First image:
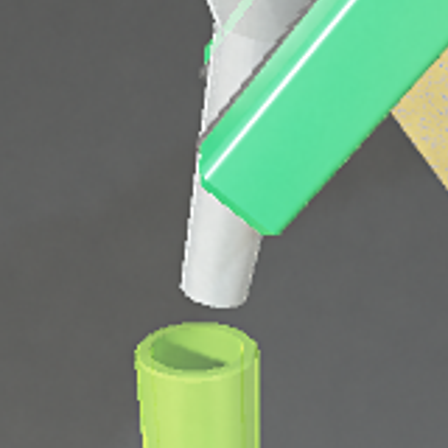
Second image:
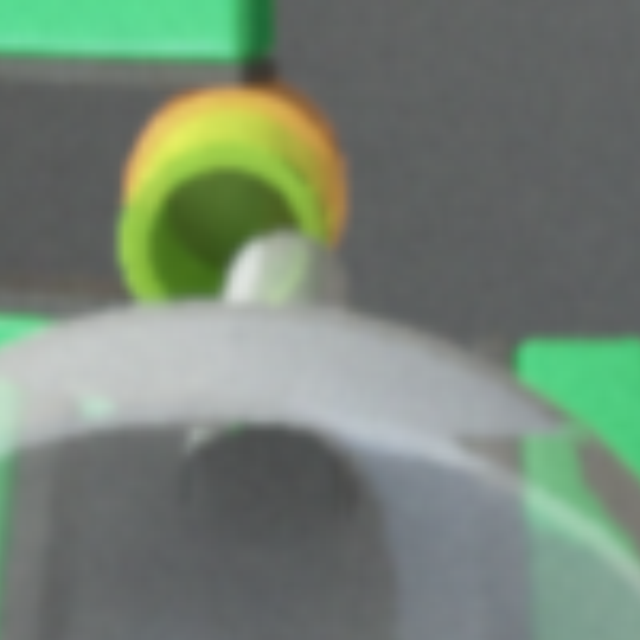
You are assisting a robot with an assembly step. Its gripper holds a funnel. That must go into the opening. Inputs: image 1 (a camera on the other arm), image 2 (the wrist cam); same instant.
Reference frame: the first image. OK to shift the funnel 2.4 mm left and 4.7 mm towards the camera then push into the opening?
Not yet. Tilt the funnel's rear end 12° left and 2° away from the camera, pivoting on its tip. Then make that move, and push it straight in.
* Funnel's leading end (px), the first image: (213, 291)
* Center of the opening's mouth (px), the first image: (196, 348)
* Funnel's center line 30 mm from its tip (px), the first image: (261, 39)
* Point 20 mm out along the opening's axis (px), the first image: (189, 190)
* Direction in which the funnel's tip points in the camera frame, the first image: [-0.19, 0.79, 0.59]
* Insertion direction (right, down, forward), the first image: [0.01, 0.82, 0.58]
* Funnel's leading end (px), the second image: (290, 287)
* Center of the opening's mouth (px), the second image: (225, 244)
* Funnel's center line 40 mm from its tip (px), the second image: (261, 562)
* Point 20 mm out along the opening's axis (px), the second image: (214, 294)
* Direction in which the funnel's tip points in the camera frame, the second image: [0.00, -0.39, 0.92]
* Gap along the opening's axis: 5.5 mm
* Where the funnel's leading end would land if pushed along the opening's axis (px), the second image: (290, 274)
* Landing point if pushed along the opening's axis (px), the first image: (215, 331)
